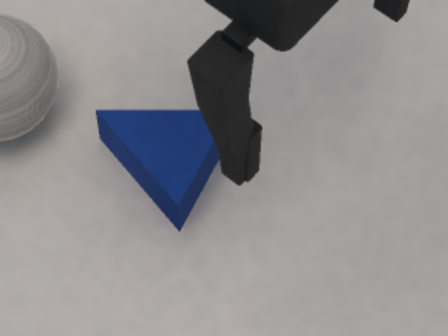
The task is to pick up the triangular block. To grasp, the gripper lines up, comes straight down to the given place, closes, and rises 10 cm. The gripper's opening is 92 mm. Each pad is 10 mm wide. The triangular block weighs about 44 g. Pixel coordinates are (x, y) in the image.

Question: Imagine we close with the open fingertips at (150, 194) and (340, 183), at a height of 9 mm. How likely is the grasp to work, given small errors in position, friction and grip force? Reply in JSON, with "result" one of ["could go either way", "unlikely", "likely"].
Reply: {"result": "could go either way"}
